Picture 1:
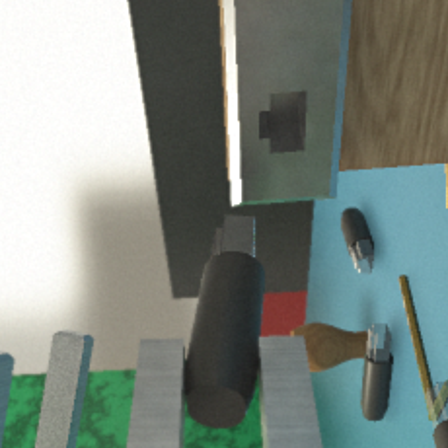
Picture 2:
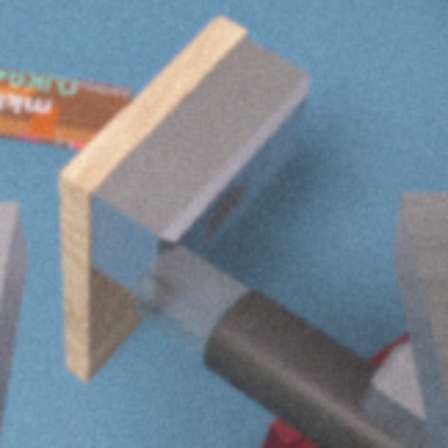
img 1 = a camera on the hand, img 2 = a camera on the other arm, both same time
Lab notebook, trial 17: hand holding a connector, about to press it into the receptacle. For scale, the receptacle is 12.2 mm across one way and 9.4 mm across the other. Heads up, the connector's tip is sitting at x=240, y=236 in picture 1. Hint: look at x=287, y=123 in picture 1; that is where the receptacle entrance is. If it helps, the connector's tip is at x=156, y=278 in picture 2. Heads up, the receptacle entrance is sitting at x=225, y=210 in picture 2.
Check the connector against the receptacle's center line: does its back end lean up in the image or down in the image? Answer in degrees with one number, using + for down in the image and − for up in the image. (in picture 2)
-1
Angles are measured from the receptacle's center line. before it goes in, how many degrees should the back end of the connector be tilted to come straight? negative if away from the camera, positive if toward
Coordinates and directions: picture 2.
-7°
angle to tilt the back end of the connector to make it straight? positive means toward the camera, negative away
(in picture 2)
-7°
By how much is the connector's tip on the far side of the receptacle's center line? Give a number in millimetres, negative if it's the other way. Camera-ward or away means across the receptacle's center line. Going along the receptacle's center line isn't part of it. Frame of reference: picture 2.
-21.3
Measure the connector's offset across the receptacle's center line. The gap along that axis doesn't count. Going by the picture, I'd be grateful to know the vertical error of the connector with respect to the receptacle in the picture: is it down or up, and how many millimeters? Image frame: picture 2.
Down, 16.1 mm
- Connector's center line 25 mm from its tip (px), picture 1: x=229, y=308
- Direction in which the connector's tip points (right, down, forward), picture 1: [0.15, -0.72, 0.67]
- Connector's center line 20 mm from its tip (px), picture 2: x=256, y=345
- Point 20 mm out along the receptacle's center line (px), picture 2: x=319, y=270
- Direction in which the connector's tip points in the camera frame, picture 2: [-0.76, -0.50, 0.42]
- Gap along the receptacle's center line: 1.9 mm
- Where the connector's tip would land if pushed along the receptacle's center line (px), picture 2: x=146, y=271
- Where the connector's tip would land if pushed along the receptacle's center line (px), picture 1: x=239, y=232
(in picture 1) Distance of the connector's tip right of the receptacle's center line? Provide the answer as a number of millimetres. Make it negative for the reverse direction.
-13.1
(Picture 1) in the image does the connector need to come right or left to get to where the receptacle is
right
